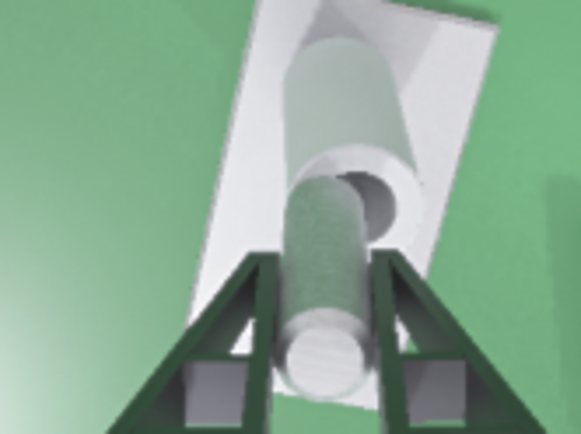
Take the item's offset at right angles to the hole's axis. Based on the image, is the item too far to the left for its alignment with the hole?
Yes
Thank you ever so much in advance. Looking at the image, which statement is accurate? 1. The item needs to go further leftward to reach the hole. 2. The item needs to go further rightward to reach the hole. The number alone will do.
2
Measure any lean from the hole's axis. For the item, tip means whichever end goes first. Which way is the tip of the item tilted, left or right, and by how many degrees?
Right, 2 degrees
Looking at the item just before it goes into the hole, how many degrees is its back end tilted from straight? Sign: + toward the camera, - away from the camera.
+7°
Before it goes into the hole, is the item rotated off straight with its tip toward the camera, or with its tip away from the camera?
It's rotated with its tip away from the camera.
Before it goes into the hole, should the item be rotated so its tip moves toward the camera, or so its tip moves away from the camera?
It should be rotated so its tip moves toward the camera.
